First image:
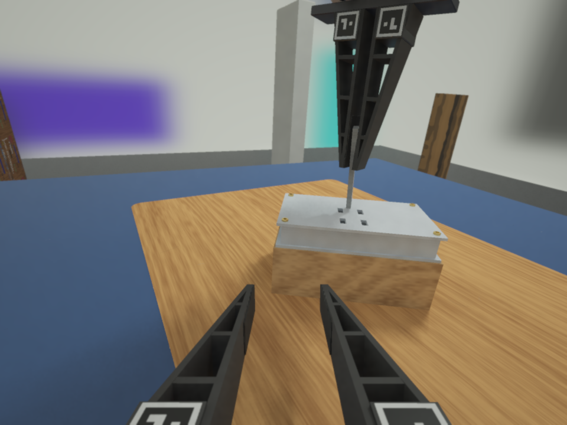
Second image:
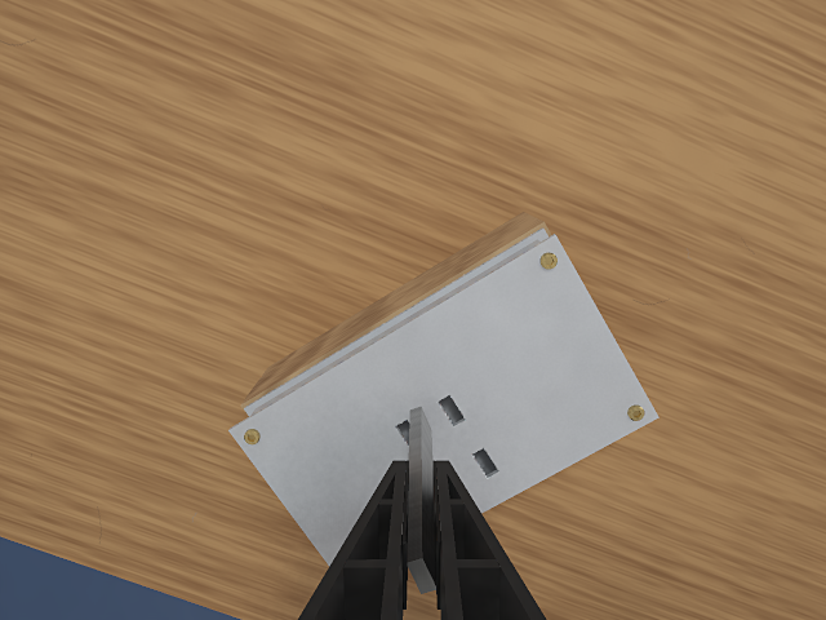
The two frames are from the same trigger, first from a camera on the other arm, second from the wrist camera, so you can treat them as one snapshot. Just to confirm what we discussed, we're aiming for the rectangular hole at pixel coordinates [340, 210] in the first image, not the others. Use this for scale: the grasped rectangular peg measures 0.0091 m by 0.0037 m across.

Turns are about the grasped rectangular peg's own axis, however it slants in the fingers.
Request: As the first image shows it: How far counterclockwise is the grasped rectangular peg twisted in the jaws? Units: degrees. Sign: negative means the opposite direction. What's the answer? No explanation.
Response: 21

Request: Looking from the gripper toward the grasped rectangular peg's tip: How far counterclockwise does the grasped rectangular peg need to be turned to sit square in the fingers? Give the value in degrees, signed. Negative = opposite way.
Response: -21

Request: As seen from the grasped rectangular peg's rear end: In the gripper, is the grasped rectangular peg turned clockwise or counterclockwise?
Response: Counterclockwise
